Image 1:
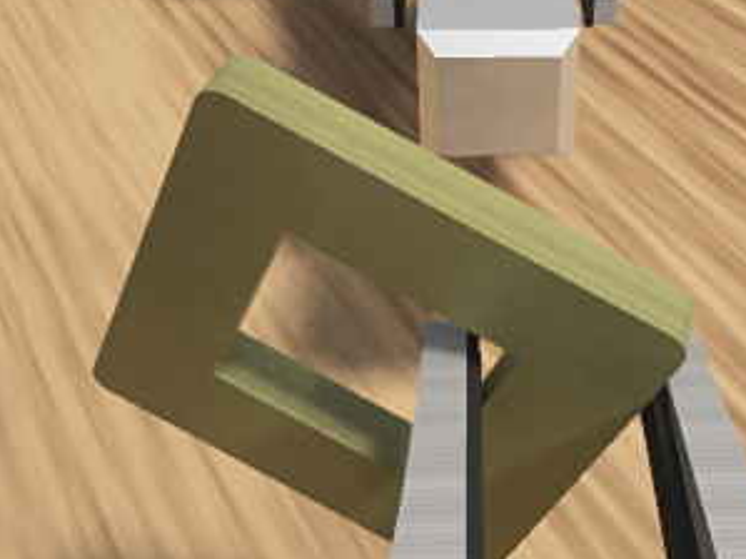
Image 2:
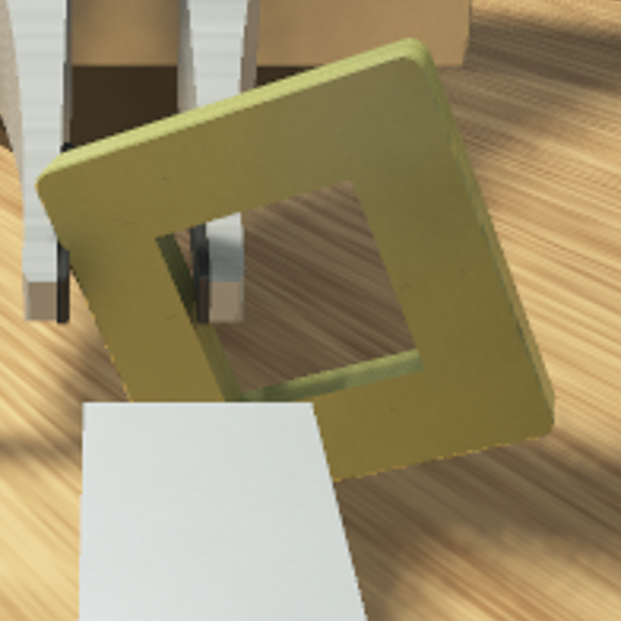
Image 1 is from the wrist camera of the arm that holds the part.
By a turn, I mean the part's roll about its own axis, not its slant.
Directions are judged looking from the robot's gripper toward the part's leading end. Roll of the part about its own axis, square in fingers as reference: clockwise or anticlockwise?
clockwise

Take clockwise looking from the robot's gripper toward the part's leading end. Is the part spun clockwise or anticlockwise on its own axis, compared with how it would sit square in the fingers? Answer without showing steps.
clockwise

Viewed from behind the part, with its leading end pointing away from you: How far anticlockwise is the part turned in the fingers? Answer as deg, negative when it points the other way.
-23.9

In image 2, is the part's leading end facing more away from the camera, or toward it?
toward
